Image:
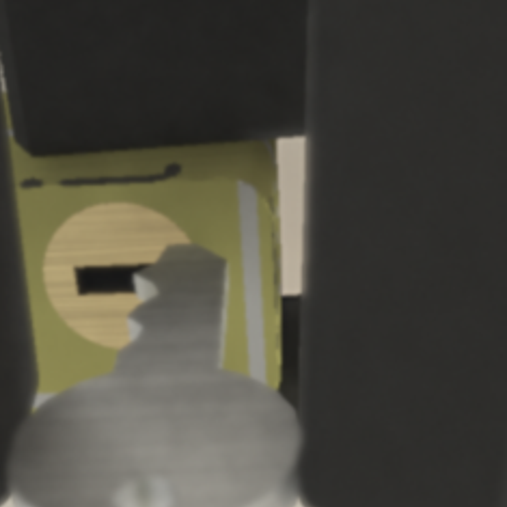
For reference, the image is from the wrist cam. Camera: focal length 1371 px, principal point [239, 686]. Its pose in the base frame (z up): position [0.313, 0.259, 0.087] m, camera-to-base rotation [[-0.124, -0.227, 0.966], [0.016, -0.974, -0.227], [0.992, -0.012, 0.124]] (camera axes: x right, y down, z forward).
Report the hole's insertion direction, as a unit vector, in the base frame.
[0.84, 0.52, 0.13]

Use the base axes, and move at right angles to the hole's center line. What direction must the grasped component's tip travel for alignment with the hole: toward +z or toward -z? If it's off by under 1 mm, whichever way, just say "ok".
-z

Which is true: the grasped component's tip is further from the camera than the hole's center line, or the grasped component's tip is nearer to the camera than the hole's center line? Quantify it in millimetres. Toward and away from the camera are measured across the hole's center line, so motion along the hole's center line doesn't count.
5 mm nearer

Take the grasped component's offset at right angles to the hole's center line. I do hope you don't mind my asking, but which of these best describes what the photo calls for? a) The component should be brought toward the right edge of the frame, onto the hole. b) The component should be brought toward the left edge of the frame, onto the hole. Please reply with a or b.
b

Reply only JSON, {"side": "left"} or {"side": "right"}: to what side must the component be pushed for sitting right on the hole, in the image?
{"side": "left"}

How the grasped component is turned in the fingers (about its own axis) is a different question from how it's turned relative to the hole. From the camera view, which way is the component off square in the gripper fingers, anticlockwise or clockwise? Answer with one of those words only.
anticlockwise

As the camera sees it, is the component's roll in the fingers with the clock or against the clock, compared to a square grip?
against the clock

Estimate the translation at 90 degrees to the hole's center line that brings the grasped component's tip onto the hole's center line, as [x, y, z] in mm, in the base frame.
[3.0, -3.7, -5.0]

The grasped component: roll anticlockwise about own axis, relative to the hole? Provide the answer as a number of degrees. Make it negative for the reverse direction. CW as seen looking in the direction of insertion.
1

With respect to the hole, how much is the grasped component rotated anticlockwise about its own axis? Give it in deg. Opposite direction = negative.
1

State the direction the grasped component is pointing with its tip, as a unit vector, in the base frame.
[0.84, 0.52, 0.13]

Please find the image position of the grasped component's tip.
[182, 255]

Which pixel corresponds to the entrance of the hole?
[123, 278]

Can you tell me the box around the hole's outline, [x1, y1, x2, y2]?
[73, 262, 173, 295]

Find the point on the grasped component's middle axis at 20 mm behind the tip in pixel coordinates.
[164, 392]

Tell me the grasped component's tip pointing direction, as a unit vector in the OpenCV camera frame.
[0.03, -0.70, 0.71]

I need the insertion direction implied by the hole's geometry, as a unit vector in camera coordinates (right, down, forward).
[0.03, -0.70, 0.71]

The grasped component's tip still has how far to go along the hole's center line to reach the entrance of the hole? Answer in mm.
4 mm

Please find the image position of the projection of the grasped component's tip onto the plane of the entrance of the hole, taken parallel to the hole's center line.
[185, 231]

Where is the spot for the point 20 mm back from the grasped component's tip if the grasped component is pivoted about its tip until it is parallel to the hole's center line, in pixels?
[164, 392]

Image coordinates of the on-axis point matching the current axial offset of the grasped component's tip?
[118, 303]

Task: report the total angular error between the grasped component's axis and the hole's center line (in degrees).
0
